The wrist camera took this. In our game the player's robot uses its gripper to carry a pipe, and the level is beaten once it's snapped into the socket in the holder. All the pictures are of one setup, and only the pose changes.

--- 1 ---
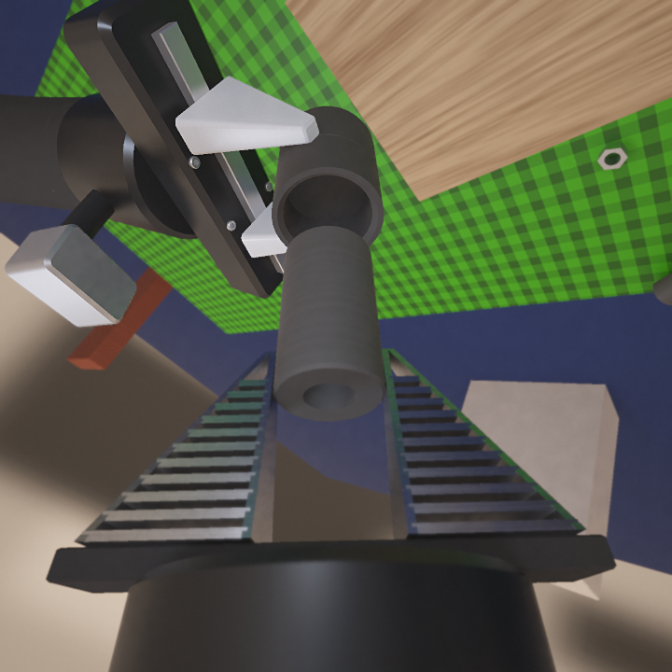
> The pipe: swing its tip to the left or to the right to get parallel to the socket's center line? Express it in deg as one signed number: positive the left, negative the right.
0

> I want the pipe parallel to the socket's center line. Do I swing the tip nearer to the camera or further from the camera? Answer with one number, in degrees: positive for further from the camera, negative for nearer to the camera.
0

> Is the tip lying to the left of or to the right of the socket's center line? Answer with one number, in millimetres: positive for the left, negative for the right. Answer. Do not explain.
0.0

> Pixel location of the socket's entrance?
(327,219)

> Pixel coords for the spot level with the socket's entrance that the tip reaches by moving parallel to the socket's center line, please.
(327,219)

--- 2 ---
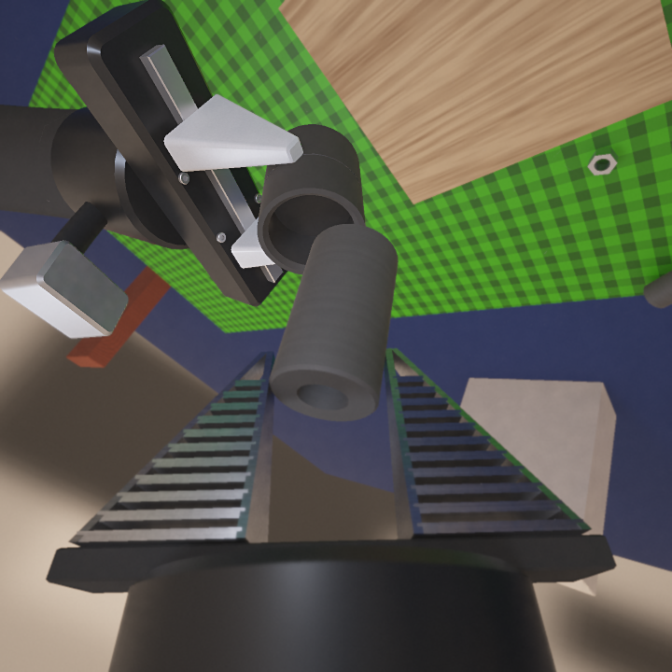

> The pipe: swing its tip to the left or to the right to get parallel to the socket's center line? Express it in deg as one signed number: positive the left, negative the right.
12

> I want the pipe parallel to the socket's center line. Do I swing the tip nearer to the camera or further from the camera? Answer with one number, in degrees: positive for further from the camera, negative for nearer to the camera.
2

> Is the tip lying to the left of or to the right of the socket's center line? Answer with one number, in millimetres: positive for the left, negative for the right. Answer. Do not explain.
-15.0

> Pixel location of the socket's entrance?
(312,236)

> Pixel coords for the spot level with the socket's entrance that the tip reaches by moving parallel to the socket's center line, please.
(351,216)

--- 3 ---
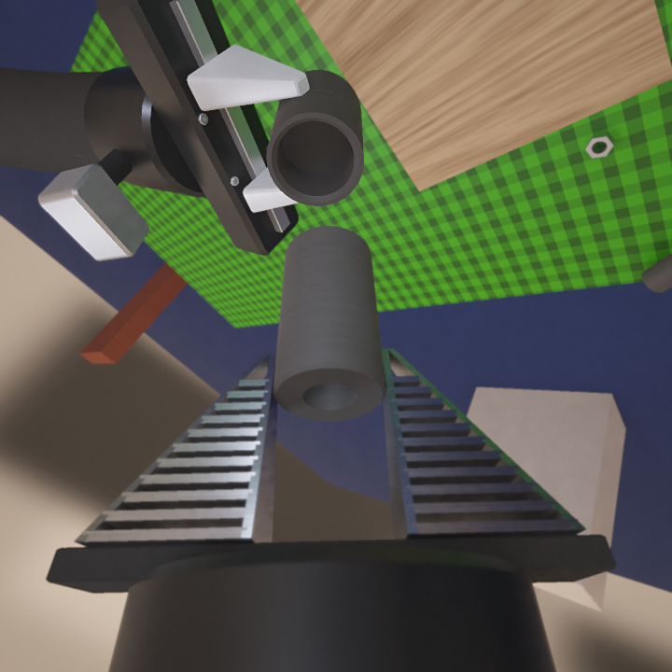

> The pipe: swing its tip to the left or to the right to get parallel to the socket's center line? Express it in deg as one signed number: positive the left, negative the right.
-2

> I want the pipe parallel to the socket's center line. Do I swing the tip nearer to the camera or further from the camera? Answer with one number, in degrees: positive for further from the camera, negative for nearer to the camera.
1

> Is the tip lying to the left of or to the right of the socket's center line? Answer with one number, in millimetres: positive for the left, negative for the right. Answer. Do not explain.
-7.5

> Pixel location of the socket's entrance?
(315,163)

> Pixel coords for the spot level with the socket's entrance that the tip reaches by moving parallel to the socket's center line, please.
(332,167)
